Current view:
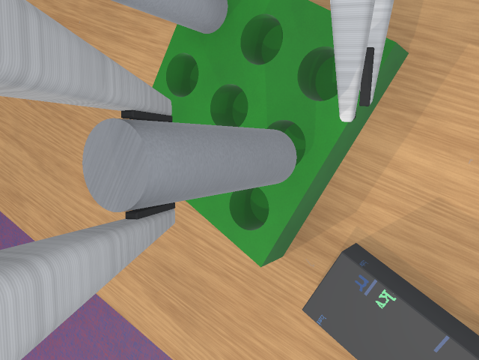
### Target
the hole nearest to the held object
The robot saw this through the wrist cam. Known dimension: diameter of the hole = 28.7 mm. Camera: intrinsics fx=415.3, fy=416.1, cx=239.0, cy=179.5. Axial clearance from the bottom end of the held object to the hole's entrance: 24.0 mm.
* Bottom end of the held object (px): (271, 156)
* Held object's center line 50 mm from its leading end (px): (217, 159)
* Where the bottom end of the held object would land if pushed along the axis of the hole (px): (291, 155)
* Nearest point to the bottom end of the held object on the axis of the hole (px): (261, 145)

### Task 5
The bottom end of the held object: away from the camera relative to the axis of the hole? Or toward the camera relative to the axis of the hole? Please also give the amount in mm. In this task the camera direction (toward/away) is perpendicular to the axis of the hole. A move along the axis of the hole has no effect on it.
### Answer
Toward, 5.7 mm

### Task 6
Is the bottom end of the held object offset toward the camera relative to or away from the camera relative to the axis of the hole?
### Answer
Toward

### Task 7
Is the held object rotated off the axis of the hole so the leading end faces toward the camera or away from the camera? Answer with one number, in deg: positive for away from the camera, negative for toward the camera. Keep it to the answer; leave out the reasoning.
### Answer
2

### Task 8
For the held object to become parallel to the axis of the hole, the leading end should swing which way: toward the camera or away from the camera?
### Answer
Toward

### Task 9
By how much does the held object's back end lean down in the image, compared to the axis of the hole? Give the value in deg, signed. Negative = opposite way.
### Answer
0
